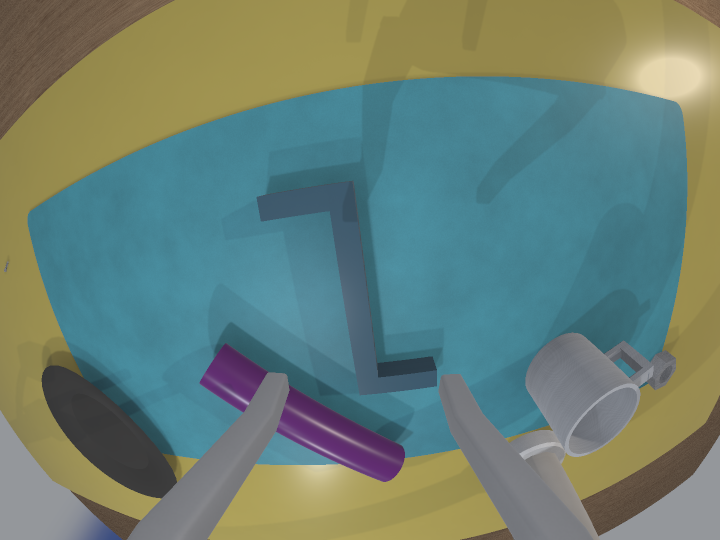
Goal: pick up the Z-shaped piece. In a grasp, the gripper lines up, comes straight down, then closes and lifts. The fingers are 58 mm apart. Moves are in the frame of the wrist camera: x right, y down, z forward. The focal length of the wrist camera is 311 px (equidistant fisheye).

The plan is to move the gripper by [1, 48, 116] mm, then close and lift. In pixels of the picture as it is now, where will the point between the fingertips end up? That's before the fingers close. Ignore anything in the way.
[362, 388]

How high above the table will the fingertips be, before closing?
8 mm

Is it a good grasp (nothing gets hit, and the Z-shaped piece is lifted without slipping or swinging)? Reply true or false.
false

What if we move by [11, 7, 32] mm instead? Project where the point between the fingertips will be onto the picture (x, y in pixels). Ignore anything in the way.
[386, 376]

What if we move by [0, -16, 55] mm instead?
[362, 320]
